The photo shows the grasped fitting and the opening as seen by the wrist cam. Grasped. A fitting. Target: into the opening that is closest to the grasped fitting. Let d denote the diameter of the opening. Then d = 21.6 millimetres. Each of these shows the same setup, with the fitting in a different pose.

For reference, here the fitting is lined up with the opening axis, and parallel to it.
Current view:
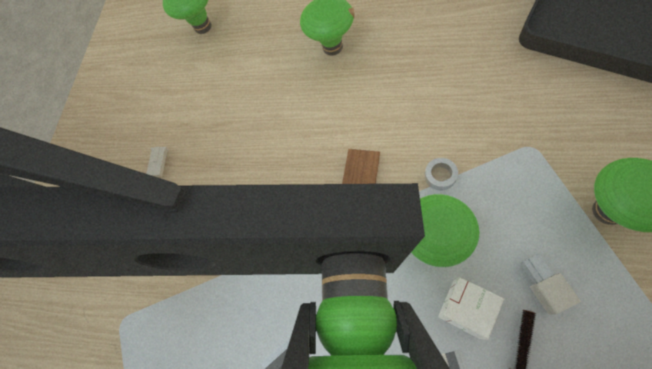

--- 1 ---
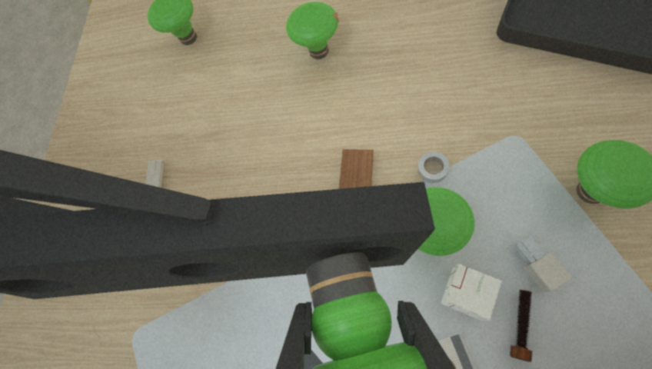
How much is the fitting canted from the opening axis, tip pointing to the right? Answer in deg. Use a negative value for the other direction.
-8
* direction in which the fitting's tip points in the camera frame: [-0.24, -0.88, 0.40]
